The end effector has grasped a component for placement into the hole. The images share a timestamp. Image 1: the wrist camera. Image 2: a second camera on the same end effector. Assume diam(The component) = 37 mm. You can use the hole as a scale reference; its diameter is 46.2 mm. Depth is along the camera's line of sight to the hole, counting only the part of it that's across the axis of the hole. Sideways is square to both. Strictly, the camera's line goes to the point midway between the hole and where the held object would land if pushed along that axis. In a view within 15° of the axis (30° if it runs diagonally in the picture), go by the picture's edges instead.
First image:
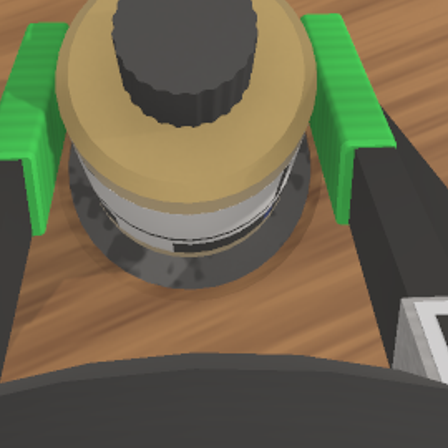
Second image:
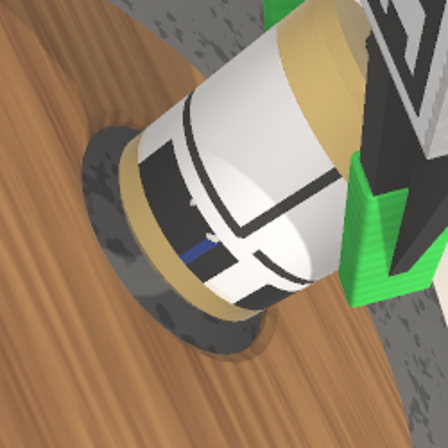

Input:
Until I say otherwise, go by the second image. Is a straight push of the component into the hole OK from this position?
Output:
Yes. It's lined up and straight, so guide it straight in.
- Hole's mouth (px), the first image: (189, 155)
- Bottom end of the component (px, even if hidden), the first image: (189, 154)
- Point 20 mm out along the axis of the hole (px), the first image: (188, 120)
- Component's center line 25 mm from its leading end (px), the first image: (187, 108)
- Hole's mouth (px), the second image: (190, 232)
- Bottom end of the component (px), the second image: (191, 231)
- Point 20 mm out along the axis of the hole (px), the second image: (277, 174)
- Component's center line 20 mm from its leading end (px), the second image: (278, 173)
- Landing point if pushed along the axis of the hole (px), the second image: (190, 232)
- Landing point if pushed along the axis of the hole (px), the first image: (189, 155)
